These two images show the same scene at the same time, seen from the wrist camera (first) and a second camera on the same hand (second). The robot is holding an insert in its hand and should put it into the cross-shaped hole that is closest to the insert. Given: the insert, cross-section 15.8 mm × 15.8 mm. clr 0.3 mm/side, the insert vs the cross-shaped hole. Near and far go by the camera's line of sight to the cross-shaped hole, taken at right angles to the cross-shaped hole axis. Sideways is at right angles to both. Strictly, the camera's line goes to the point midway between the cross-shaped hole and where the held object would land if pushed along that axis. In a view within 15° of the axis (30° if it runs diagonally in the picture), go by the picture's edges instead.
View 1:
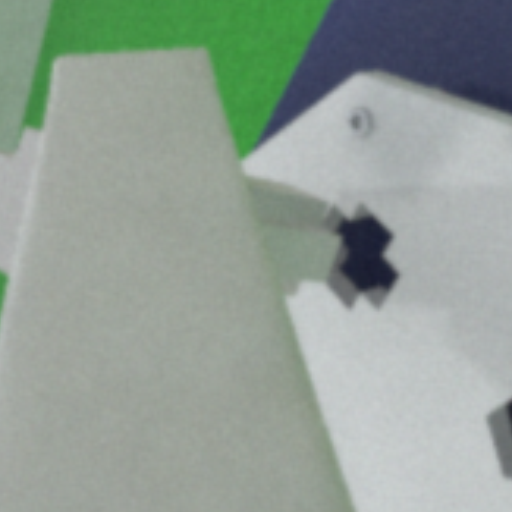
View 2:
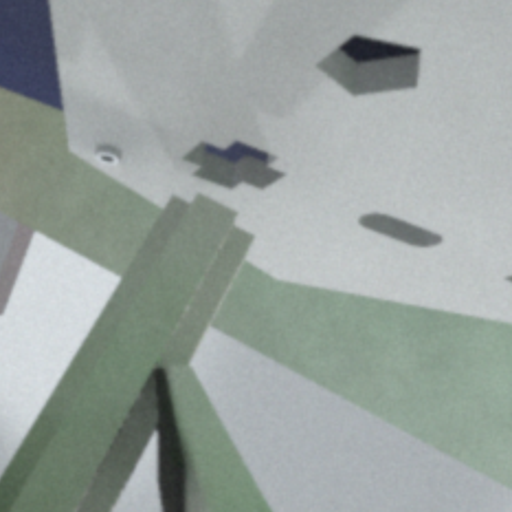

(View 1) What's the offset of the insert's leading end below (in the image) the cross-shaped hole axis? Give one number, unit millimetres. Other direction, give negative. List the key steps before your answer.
Leading end at (293, 240), cross-shaped hole at (355, 256)
Gap along the axis ≈ 9.1 mm
Pushed straight in, it lands at (329, 230)
Its miss has a component of 31.6 px up in the image
Scale that way ≈ 6.32 px/mm
Offset = 31.6 / 6.32 = 5.0 mm
So: -5.0
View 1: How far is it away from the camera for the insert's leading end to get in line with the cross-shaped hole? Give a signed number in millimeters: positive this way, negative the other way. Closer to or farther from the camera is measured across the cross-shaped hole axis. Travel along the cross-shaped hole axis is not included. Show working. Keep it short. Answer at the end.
View 1: leading end at (293, 240), cross-shaped hole at (355, 256)
View 2: leading end at (209, 225), cross-shaped hole at (233, 166)
Let g be the gap along the axis, d the offset away from view 1's camera, and s the offset downward in view 1
s ≈ -5.0 mm
In view 1 it looks 8.9 mm out along the axis: 0.65 g + 0.76 d + 0.01 s = 8.9
In view 2 it looks 10.8 mm out along the axis: 0.89 g + 0.4 d - 0.23 s = 10.8
Solving: g = 9.0 mm, d = 4.1 mm
So: -4.1
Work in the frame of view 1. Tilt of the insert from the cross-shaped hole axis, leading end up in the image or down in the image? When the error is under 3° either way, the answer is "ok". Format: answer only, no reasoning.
Down
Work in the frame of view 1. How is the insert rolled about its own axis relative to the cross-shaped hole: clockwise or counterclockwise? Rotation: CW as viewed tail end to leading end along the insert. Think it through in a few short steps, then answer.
Across its leading end, its midline runs from (276, 287) to (310, 193)
Matched to the cross-shaped hole, that would run from (263, 277) to (323, 202)
So it's rolled about 20° counterclockwise
So: Counterclockwise
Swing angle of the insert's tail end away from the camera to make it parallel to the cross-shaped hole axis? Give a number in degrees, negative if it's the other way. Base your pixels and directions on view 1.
17
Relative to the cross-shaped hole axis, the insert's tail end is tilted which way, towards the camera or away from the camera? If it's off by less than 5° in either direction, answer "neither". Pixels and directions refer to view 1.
Towards
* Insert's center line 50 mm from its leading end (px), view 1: (109, 214)
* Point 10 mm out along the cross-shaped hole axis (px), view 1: (315, 267)
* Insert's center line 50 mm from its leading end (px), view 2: (64, 483)
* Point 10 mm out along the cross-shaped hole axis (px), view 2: (225, 218)
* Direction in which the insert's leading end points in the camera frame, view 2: [0.47, -0.73, 0.50]
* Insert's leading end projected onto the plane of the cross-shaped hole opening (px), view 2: (217, 179)
